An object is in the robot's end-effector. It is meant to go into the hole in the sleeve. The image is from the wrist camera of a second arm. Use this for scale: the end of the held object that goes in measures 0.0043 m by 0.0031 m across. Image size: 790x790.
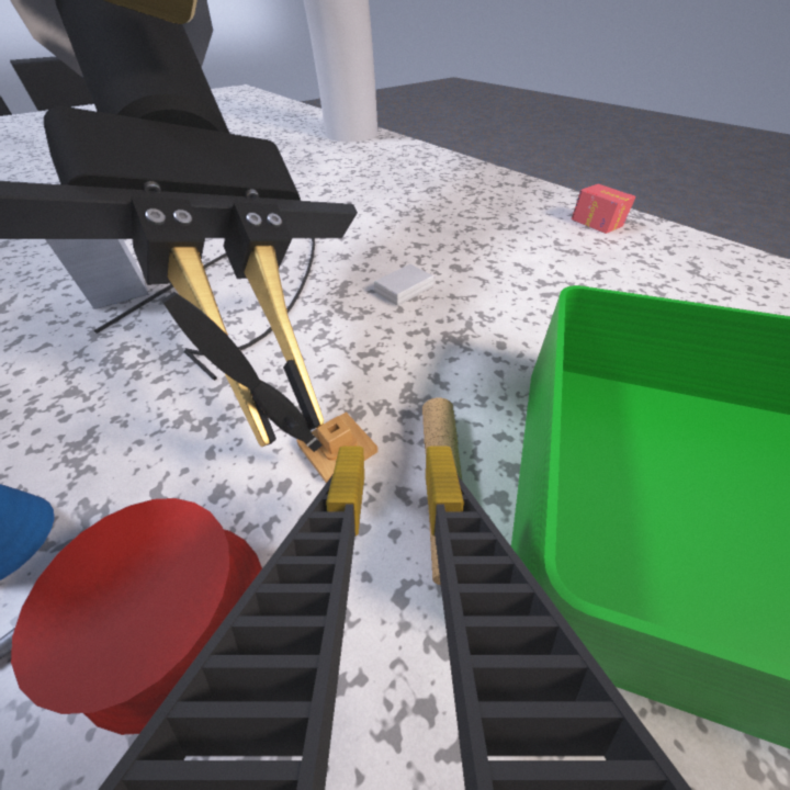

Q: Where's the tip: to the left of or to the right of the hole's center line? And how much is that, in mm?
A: 8.4 mm left
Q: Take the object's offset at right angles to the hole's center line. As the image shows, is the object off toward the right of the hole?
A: No
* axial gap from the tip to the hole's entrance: 5.0 mm
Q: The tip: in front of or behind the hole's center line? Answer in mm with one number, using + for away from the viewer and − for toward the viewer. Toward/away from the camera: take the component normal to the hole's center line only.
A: -11.0
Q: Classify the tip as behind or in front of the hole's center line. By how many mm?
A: 11.0 mm in front
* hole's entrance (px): (333, 428)
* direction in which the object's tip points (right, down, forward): [0.30, 0.57, 0.77]
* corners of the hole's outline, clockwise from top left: (326, 428), (335, 423), (340, 428), (330, 433)
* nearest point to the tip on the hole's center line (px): (331, 420)
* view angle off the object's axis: 40°
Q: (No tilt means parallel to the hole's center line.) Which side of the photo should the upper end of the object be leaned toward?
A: The right.
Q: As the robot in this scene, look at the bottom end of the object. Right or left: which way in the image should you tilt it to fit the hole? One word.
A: left
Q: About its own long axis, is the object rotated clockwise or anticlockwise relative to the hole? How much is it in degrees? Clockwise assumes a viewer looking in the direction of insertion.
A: Hard to tell from this view: somewhere between 11° clockwise and 23° anticlockwise. A closer look or another angle would help.
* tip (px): (316, 446)
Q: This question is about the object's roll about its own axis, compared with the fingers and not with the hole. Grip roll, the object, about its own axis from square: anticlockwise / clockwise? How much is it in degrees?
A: Hard to tell from this view: somewhere between 16° clockwise and 17° anticlockwise. I'd look again from closer, or from another side.
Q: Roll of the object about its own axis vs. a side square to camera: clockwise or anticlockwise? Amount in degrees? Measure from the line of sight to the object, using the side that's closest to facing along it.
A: Can't tell exactly from this view: somewhere between 17° clockwise and 16° anticlockwise. A closer look or another angle would help.
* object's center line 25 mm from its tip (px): (283, 413)
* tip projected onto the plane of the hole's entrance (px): (318, 453)
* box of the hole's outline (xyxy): [326, 423, 340, 433]
